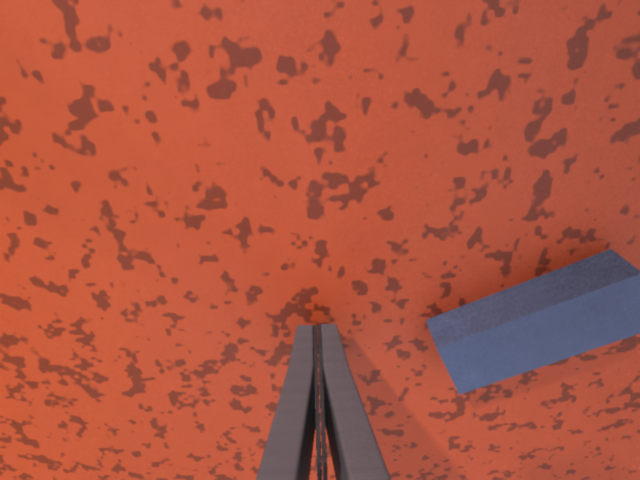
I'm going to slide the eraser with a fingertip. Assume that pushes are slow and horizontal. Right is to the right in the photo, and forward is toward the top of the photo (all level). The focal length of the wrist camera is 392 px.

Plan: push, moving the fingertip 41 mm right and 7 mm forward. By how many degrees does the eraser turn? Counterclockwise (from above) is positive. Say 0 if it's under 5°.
0
